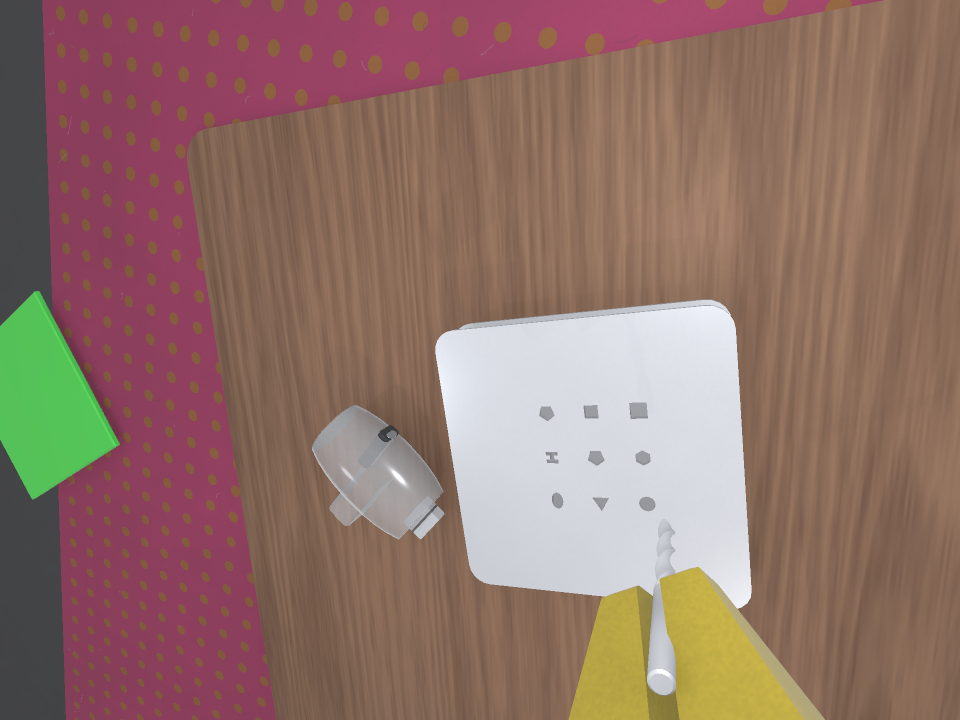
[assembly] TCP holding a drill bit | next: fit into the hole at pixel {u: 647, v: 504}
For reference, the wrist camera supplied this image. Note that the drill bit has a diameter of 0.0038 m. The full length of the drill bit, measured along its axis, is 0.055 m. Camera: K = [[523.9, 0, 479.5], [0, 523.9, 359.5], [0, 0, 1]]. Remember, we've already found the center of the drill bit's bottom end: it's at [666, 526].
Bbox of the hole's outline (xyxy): [639, 496, 655, 511]
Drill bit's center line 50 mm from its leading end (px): [662, 660]
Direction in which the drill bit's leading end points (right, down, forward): [0.35, -0.09, 0.93]
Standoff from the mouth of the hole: 20.6 mm
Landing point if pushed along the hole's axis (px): [670, 488]
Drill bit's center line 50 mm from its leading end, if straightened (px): [651, 695]
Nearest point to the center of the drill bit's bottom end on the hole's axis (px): [640, 543]
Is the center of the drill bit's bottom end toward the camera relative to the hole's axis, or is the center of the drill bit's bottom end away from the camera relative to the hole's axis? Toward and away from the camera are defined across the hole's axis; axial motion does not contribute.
Toward
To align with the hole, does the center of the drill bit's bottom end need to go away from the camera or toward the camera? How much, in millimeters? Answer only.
Away, 6.0 mm
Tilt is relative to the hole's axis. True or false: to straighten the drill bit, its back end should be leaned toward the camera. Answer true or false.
false
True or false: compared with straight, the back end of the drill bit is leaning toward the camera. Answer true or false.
true
